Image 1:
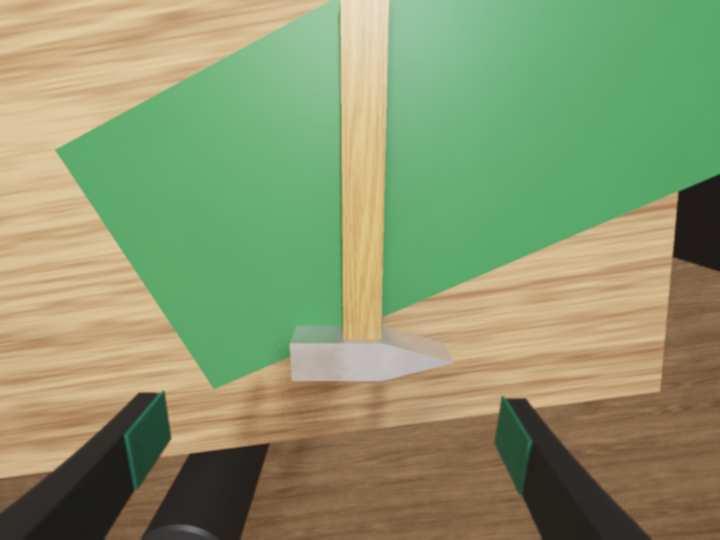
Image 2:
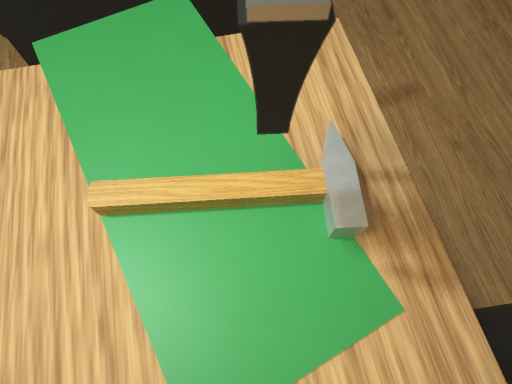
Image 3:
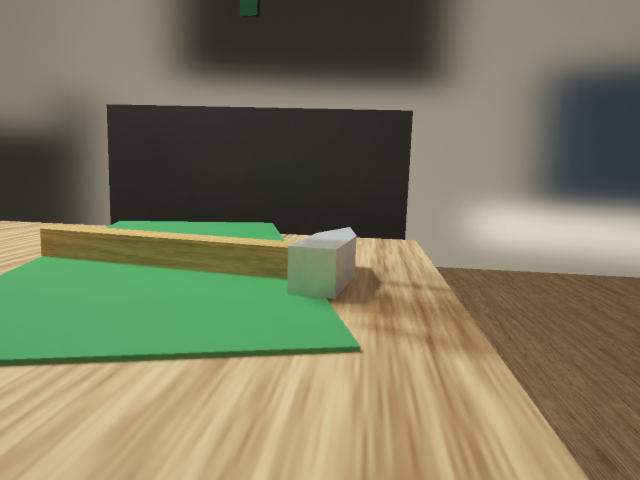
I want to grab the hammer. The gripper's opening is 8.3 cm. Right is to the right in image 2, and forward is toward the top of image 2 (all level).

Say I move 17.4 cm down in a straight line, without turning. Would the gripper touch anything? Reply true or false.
false
